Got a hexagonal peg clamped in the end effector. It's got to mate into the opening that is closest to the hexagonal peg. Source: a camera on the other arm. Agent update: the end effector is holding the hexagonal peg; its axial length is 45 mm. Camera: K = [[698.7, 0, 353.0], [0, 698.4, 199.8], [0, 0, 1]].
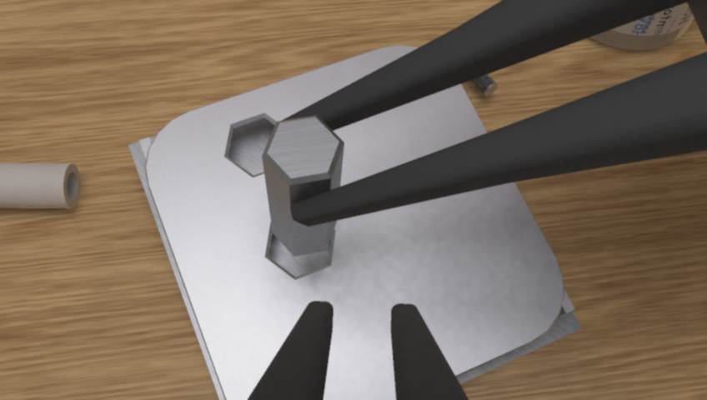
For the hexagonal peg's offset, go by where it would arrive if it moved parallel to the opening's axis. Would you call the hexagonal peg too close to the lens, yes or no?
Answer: Yes
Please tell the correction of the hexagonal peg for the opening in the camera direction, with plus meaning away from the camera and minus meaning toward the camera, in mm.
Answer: +1.7 mm
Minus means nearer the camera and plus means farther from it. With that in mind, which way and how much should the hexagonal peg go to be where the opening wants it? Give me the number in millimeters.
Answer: +1.7 mm
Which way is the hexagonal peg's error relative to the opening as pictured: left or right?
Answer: Right
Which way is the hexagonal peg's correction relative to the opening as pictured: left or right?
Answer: Left
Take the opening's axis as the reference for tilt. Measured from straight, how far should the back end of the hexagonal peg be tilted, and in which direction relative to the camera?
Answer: 2°, toward the camera
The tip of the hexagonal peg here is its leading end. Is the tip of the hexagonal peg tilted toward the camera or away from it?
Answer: toward
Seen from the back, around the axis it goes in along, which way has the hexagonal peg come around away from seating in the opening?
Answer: Clockwise
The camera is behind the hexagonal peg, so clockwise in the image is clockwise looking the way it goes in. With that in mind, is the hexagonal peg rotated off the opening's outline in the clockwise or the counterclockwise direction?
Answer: It's rotated off in the clockwise direction.
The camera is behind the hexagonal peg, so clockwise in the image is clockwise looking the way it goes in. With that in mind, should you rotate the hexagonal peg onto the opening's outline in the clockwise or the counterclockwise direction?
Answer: Rotate it in the counterclockwise direction.
